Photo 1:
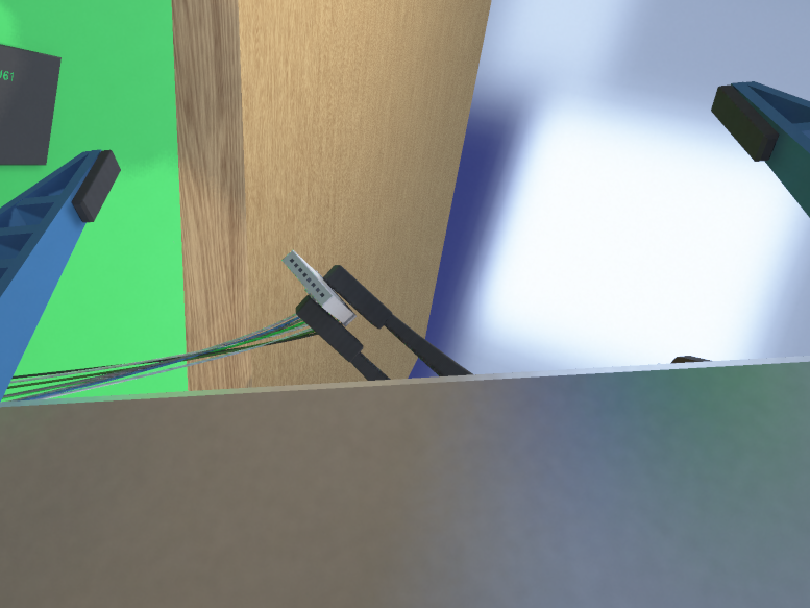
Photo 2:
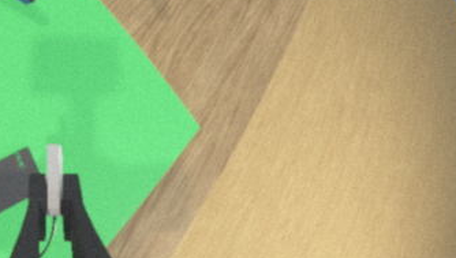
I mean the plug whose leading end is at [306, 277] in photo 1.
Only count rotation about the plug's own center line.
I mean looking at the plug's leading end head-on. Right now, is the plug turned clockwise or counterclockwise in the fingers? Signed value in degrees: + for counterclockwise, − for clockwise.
-6
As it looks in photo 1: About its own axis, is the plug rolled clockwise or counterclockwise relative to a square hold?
Clockwise
